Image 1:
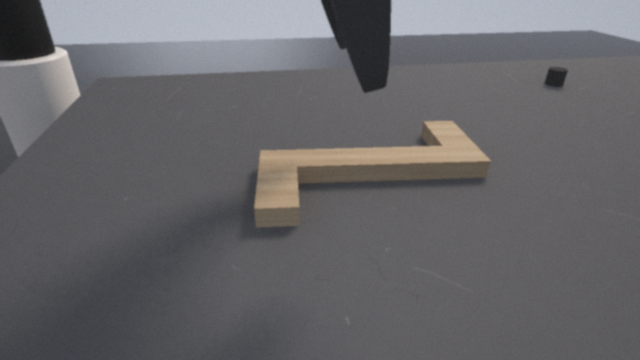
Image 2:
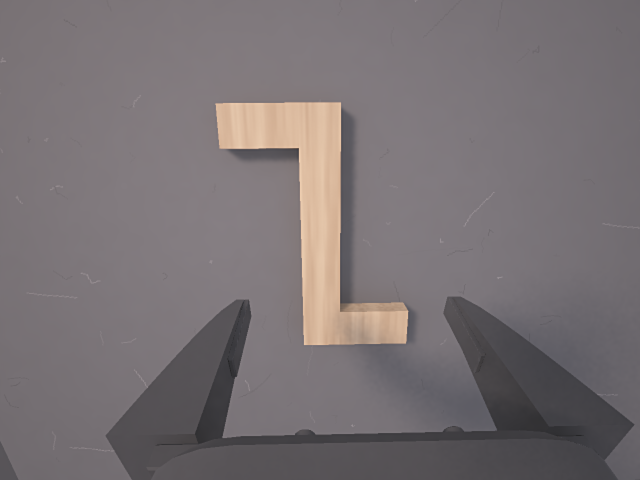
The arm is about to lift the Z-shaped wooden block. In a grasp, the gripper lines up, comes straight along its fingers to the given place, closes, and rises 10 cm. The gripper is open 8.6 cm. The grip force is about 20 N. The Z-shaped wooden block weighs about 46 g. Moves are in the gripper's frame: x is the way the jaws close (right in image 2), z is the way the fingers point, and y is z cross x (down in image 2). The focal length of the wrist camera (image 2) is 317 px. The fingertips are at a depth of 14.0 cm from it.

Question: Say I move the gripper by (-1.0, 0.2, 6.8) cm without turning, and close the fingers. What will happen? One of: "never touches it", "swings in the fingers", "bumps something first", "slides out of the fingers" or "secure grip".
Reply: secure grip

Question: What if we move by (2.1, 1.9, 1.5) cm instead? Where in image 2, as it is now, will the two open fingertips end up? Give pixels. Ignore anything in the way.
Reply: (300, 316) and (467, 313)

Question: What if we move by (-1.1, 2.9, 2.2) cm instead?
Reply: (242, 320) and (399, 317)

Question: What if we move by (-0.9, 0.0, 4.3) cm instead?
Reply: (247, 255) and (401, 253)

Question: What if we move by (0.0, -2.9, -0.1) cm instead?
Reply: (241, 252) and (459, 249)
